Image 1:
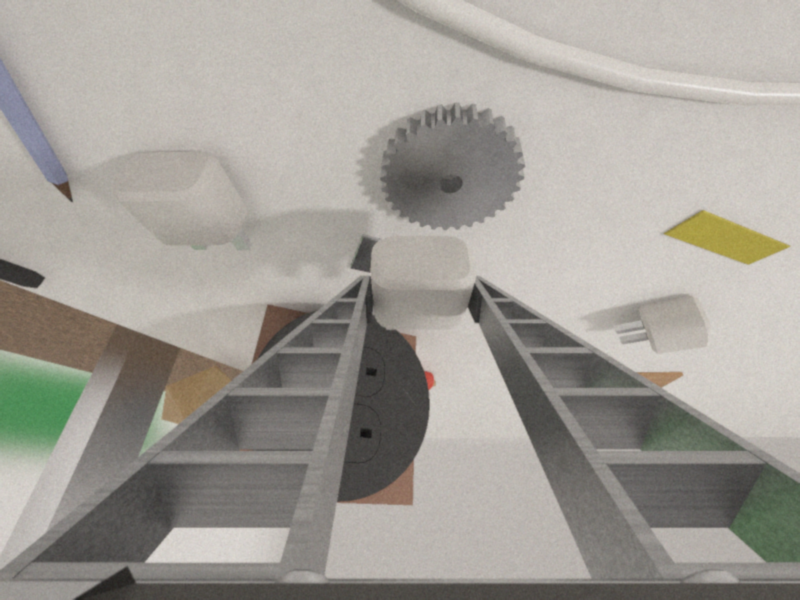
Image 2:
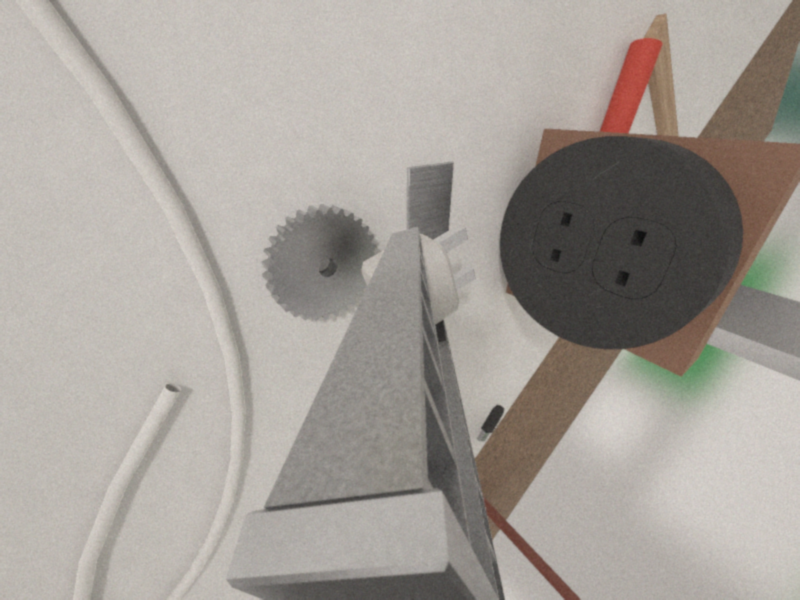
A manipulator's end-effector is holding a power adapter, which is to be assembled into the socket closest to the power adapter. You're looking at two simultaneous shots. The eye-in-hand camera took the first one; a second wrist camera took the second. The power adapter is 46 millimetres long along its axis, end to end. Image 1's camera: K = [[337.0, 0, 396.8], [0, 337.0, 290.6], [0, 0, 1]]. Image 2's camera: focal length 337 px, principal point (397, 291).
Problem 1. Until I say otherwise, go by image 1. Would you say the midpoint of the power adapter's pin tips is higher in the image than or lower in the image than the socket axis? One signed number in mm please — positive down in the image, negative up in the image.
0.6
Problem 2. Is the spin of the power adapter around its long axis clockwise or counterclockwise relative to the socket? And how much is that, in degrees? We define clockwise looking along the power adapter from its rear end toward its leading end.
counterclockwise, 1°
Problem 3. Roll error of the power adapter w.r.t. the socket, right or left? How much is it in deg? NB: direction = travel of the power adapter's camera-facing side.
right, 1°
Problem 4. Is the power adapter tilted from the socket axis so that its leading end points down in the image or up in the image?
down
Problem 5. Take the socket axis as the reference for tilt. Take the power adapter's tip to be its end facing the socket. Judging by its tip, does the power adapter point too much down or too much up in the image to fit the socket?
down
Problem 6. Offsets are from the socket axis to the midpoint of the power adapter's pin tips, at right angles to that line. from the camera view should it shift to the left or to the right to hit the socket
to the left
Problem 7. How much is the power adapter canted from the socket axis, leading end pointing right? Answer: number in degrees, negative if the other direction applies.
23
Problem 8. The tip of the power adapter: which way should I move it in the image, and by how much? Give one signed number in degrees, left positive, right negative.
23°
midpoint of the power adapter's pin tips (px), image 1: (417, 326)
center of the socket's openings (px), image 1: (355, 369)
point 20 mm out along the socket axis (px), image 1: (365, 360)
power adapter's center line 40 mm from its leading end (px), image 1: (422, 268)
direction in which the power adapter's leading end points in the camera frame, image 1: [0.00, 0.62, 0.79]
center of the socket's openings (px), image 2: (560, 238)
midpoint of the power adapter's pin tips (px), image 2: (468, 252)
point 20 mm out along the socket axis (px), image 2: (541, 242)
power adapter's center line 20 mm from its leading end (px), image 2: (432, 274)
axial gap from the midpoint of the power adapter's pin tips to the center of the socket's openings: 81.4 mm
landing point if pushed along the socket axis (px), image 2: (563, 231)
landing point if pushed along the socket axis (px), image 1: (361, 370)
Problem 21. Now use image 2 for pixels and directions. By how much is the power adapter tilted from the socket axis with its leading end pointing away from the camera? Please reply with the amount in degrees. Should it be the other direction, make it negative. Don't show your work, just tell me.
-19
